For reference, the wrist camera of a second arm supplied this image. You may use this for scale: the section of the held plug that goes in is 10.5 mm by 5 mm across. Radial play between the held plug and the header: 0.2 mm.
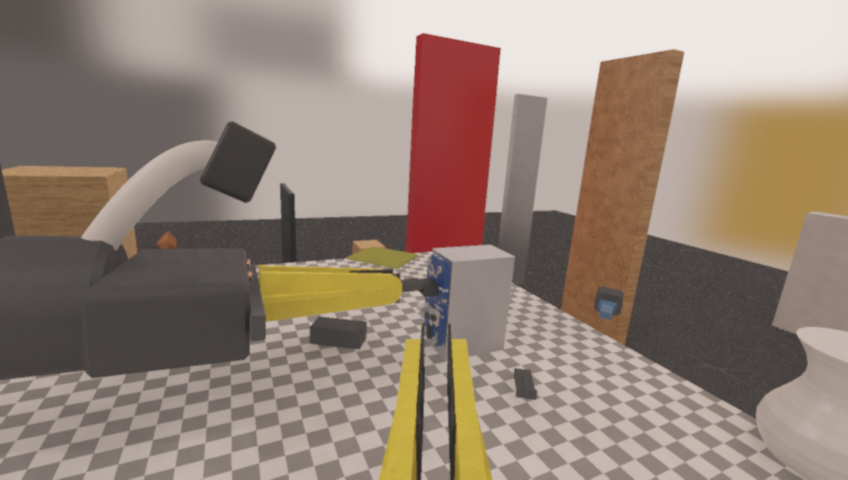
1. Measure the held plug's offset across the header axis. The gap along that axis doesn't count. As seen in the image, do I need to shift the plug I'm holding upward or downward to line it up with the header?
downward
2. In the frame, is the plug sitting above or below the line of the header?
Above
